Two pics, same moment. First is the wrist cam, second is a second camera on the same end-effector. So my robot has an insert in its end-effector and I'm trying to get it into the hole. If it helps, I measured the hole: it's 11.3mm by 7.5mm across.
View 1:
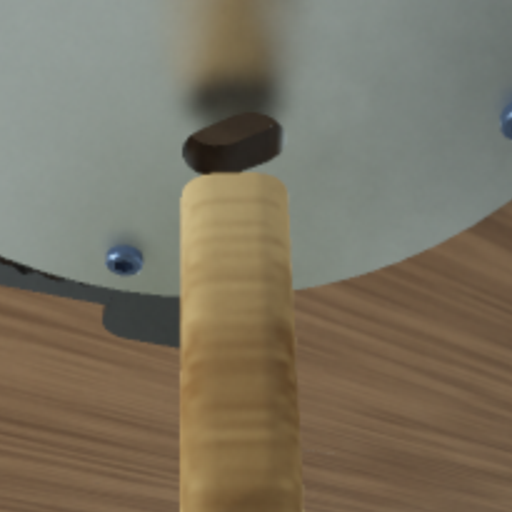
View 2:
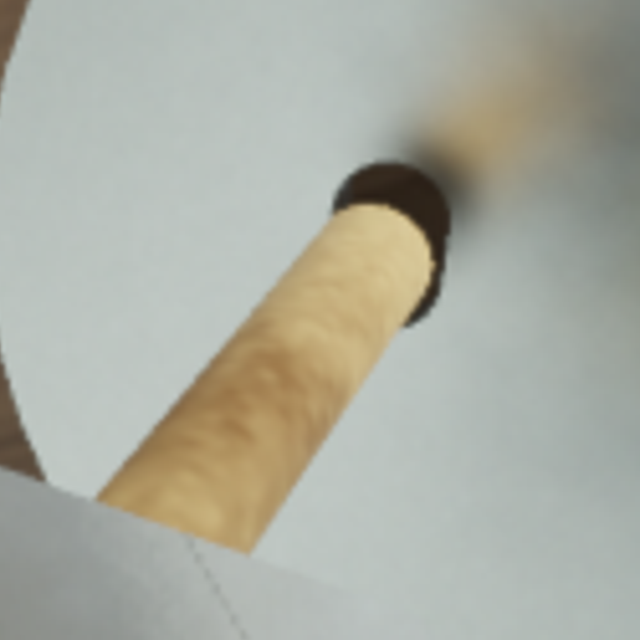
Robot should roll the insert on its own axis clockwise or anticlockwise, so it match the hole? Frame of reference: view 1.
anticlockwise
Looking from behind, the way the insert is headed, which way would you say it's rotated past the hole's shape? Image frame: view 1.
Clockwise.
